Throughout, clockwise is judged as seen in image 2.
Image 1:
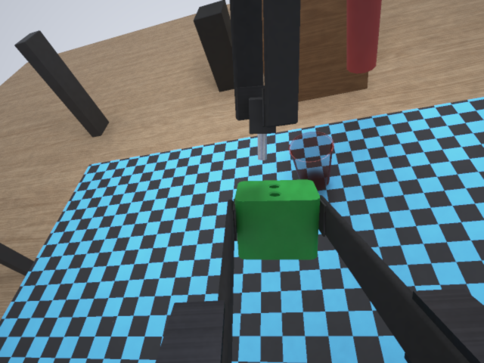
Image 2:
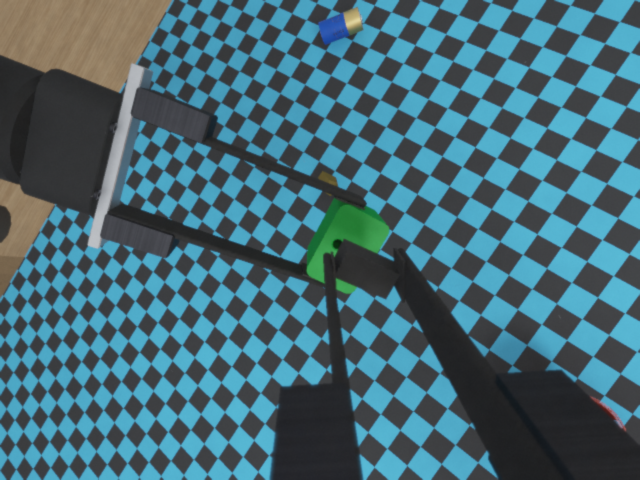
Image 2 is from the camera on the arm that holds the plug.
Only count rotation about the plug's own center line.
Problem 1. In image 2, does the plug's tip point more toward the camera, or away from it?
away
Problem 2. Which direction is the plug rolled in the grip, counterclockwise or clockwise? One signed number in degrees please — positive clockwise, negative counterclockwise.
29
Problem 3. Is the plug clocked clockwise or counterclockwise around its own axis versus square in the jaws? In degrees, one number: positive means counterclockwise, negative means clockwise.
-29
